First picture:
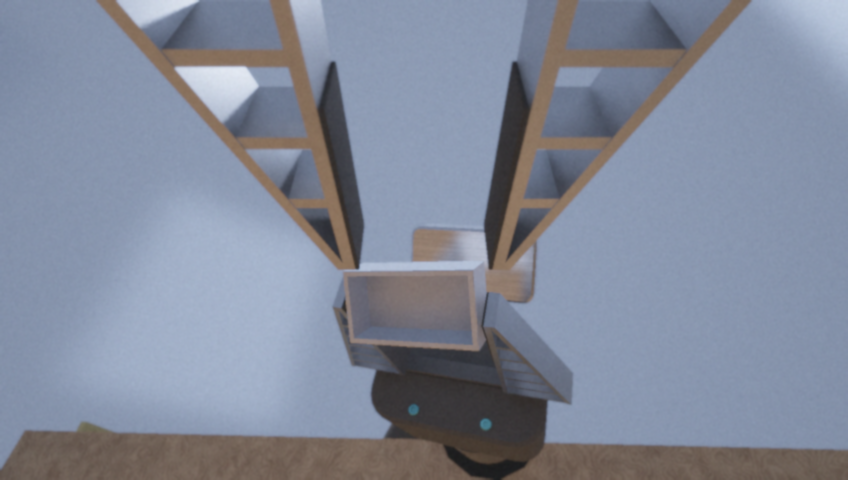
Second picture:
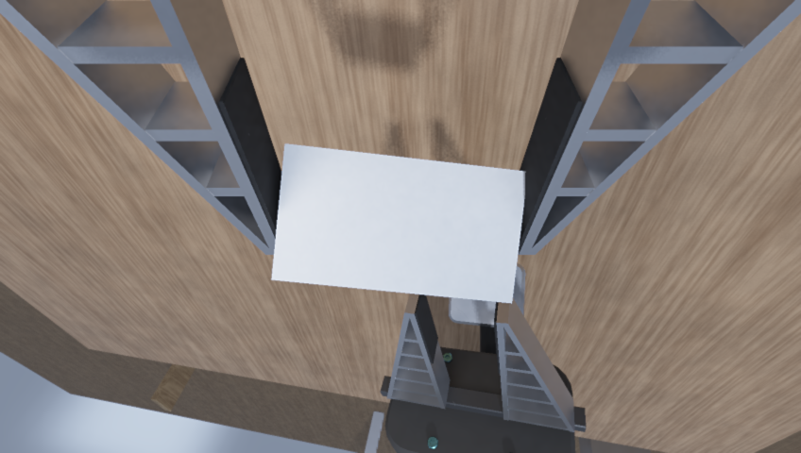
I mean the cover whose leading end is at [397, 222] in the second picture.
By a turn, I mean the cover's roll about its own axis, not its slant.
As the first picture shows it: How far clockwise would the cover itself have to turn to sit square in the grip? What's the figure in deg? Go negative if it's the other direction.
6

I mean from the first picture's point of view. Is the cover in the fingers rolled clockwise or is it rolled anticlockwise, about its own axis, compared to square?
anticlockwise

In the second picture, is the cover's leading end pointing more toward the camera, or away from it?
away
